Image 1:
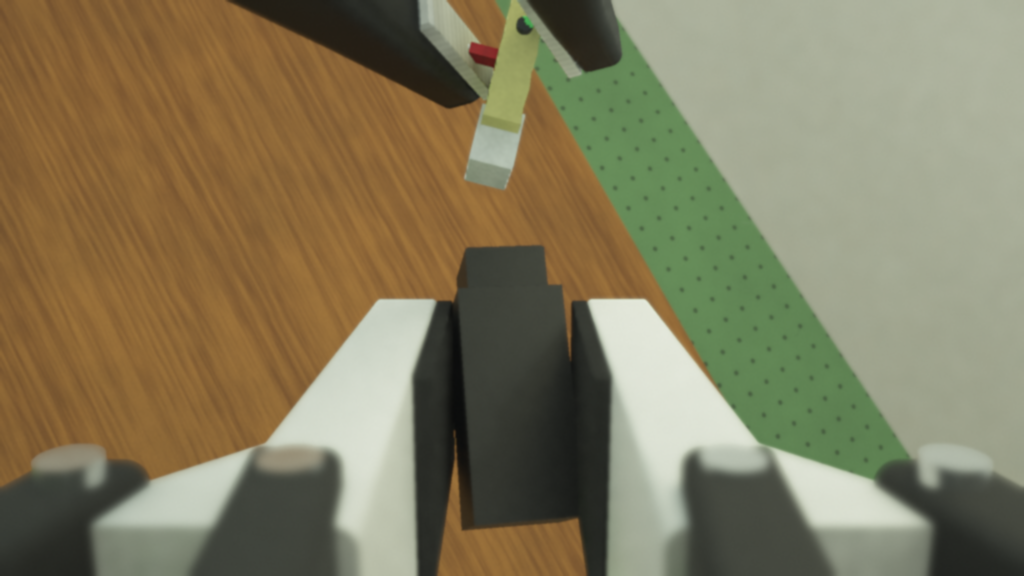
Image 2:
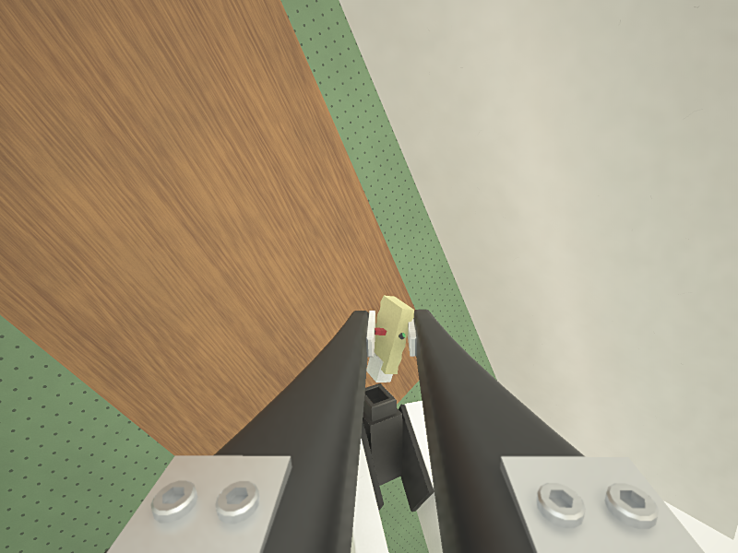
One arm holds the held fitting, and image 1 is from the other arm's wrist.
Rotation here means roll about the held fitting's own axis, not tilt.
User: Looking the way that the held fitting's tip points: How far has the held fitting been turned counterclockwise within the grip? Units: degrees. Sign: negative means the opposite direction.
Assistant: 29.7
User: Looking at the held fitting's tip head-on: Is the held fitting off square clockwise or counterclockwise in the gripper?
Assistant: Clockwise
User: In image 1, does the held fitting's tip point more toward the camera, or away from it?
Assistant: Toward
